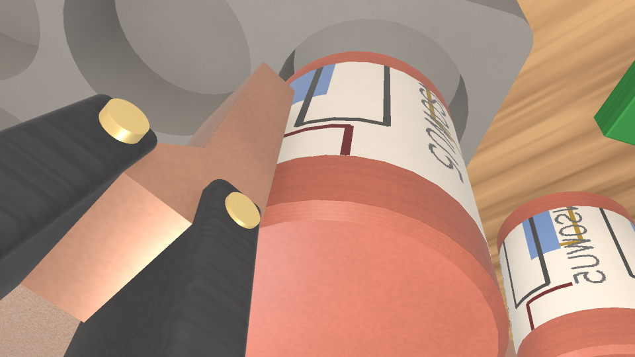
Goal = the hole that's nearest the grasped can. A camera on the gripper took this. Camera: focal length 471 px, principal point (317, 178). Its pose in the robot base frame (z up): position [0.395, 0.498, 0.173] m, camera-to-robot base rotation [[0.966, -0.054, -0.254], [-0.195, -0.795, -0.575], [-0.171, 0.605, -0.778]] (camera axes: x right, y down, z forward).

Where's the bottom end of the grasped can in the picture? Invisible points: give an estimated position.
(357, 141)
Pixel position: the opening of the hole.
(367, 115)
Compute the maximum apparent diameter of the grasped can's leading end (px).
173 px
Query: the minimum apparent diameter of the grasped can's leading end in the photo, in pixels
155 px
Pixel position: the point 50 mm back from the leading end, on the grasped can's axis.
(345, 242)
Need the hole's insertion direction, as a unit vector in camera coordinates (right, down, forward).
[0.17, -0.60, 0.78]
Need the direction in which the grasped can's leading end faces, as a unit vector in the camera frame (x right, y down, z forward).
[0.13, -0.52, 0.85]
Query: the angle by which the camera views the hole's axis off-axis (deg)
30°
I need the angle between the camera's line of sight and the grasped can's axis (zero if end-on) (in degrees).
27°
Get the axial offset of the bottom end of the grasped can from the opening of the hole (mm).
14.3 mm
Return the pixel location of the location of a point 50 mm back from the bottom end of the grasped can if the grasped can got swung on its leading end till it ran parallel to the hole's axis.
(334, 260)
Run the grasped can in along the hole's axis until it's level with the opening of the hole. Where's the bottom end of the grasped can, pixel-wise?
(361, 118)
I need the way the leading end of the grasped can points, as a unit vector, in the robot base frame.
[-0.07, -0.10, -0.99]
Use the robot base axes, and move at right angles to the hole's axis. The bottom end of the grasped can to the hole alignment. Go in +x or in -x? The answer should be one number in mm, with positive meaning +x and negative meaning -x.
2.0
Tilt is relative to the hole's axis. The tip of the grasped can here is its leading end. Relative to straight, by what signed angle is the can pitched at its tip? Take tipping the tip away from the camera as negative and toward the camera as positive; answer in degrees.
-7°
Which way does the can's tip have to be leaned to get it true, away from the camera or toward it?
Toward
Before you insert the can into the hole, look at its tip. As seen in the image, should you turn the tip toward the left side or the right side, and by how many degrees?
The right side, 2 degrees
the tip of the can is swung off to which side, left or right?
left
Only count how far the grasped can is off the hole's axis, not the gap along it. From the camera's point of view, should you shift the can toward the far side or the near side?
The near side
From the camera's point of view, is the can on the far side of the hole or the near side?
The far side
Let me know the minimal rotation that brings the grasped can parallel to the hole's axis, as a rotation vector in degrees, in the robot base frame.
[6, -4, 0]
